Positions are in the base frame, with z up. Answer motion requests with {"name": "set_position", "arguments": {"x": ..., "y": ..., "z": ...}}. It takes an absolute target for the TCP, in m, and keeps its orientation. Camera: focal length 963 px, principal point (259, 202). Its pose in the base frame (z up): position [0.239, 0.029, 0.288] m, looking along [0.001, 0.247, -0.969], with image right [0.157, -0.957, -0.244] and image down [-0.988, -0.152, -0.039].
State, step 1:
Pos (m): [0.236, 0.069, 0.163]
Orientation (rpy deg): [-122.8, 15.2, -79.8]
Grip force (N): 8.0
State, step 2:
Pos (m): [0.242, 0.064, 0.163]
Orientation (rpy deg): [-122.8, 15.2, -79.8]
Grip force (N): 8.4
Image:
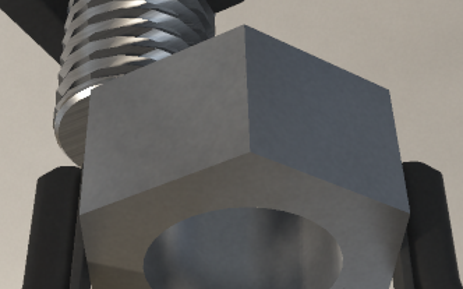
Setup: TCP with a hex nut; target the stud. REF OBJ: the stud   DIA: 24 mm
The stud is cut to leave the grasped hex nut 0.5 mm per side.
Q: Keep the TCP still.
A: {"name": "set_position", "arguments": {"x": 0.242, "y": 0.064, "z": 0.163}}

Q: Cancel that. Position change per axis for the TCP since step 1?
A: [0.006, -0.005, 0.000]

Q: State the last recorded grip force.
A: 8.4 N

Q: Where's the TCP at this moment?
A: [0.242, 0.064, 0.163]
